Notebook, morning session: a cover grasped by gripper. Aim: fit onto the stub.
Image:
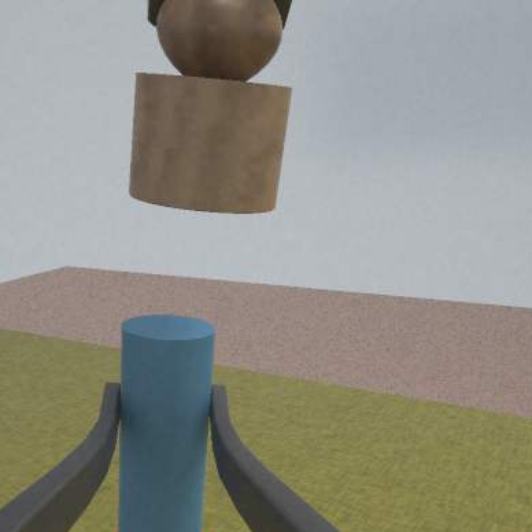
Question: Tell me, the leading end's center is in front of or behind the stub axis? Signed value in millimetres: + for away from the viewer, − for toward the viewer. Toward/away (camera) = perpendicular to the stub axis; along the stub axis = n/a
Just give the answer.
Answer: 2.3
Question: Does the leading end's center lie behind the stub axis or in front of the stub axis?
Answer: Behind
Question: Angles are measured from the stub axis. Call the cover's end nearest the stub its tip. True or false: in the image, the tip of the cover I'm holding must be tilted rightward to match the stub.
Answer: True
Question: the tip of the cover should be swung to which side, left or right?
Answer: right
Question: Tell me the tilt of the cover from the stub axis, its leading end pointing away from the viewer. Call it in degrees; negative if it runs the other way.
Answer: 2
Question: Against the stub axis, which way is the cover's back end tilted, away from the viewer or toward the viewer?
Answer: Toward
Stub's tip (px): (168, 326)
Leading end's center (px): (201, 200)
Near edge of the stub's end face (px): (167, 339)
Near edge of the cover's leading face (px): (202, 211)
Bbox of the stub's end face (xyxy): [121, 314, 215, 340]
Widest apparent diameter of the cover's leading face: 147 px
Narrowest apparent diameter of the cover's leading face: 20 px
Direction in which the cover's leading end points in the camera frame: [-0.09, 0.91, 0.41]
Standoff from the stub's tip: 25.4 mm
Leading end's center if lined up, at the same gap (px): (174, 200)
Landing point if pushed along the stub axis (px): (194, 324)
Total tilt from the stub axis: 3°
